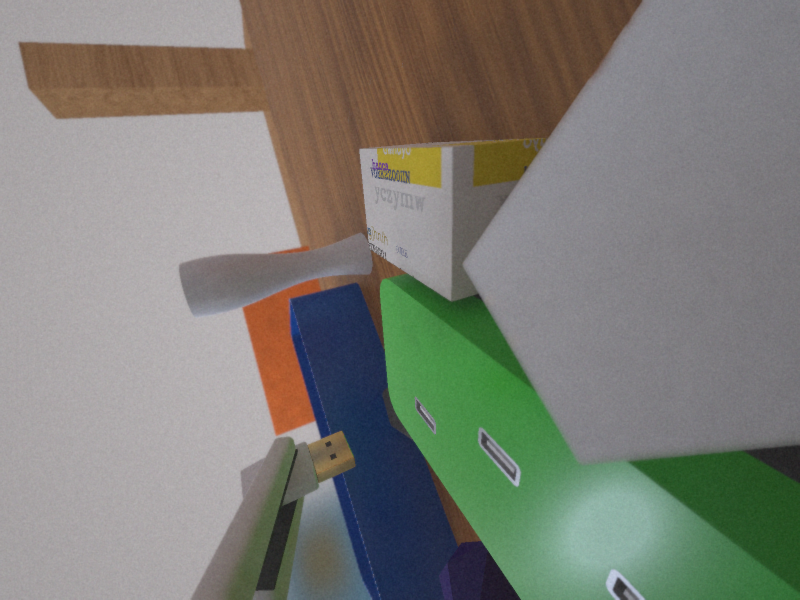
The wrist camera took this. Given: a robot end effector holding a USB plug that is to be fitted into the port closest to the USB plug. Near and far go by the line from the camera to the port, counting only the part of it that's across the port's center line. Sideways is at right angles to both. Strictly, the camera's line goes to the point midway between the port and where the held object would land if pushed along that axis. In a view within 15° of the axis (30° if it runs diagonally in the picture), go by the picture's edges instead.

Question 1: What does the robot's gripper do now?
It's lined up and straight, so slide it straight in.
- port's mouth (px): (425, 414)
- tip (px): (348, 447)
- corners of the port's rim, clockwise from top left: (416, 399), (434, 421), (434, 431), (416, 408)
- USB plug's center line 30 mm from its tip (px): (251, 490)
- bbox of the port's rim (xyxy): [416, 399, 434, 431]
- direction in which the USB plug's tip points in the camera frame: [0.90, -0.24, 0.37]
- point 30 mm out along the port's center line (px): (345, 449)
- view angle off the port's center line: 70 degrees
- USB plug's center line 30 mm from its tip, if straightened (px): (251, 489)
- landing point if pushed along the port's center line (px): (424, 414)
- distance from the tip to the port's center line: 0.1 mm
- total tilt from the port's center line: 0 degrees
